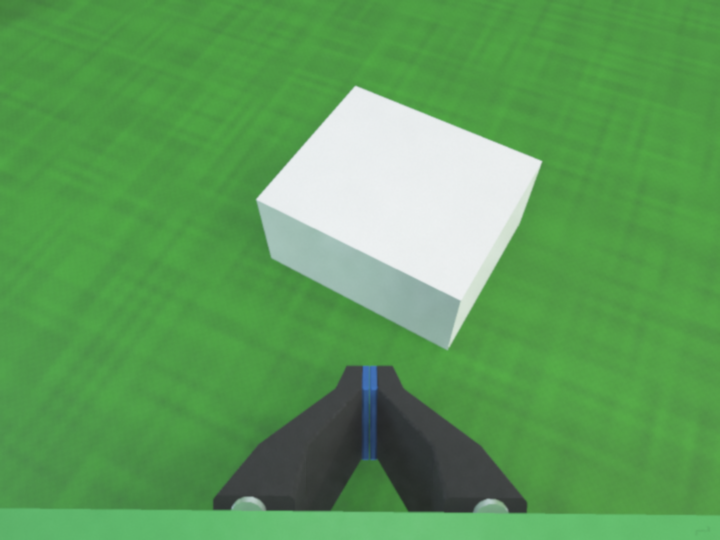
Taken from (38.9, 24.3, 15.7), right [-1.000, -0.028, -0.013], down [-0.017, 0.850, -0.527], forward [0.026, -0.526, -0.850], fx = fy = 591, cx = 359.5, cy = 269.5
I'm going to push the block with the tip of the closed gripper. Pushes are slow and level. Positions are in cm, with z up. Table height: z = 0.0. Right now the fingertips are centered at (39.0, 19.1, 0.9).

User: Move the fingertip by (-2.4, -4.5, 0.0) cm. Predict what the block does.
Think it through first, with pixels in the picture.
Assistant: The push goes from (369, 398) to (452, 254).
In the picture, it goes mostly up.
The center of mass is at (399, 212). Projected to the push's height, it's at (398, 224).
The push's line passes right of the center of mass.
Pushing up, right of the center of mass, turns it counterclockwise.
Answer: It slides, and turns counterclockwise by about 35° (seen from above).

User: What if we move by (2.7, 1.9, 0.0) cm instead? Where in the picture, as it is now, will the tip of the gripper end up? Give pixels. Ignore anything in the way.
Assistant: (256, 470)

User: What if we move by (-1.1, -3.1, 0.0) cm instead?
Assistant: (411, 294)

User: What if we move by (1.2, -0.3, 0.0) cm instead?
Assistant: (324, 386)
